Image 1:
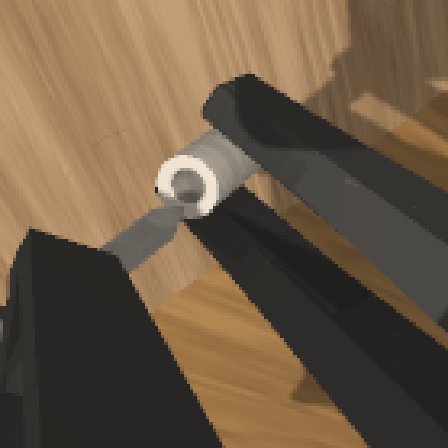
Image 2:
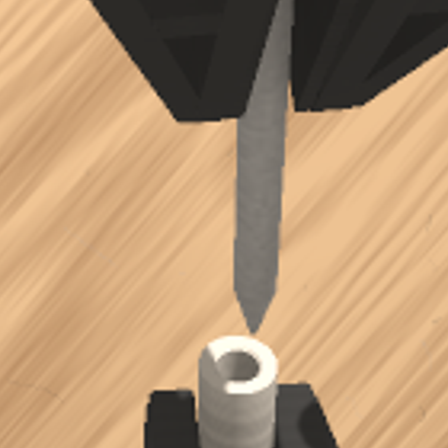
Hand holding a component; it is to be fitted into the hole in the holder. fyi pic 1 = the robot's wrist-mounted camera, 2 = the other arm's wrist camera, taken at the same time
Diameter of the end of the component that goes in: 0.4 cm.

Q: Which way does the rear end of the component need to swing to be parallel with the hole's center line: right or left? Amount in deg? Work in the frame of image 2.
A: 0°

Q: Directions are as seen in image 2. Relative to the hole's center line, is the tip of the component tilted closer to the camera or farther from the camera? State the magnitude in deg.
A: 0°

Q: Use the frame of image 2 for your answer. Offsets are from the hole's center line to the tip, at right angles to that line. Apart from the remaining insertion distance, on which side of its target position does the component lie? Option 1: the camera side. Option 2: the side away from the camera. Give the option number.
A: 1

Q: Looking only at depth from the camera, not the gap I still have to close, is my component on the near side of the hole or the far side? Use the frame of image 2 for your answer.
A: It's on the near side.
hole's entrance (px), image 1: (186, 187)
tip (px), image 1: (182, 208)
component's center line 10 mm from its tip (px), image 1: (144, 238)
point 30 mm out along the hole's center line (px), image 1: (66, 280)
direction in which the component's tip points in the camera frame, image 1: [0.50, -0.40, 0.77]
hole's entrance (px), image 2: (237, 364)
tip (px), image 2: (253, 332)
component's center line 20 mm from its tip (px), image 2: (259, 168)
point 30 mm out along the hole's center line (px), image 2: (244, 125)
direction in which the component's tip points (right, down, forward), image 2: [0.10, 0.80, 0.59]
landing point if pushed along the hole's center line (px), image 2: (251, 379)
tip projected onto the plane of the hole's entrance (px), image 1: (204, 190)

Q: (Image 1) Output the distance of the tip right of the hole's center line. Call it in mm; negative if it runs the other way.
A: +2

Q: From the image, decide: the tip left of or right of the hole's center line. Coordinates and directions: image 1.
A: right
